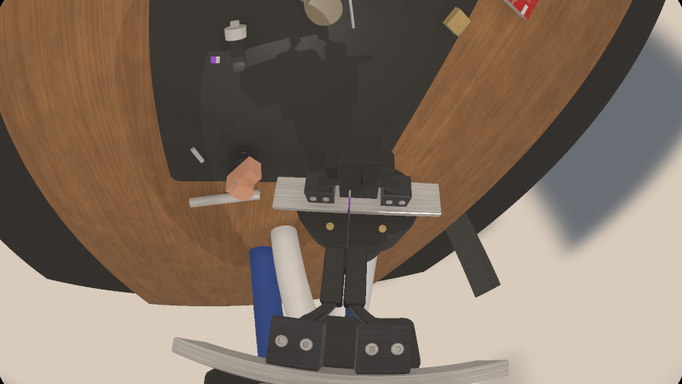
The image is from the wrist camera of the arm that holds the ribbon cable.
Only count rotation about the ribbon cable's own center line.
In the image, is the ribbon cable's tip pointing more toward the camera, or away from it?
Away
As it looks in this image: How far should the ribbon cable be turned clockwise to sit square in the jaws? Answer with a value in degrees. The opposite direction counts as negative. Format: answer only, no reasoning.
0
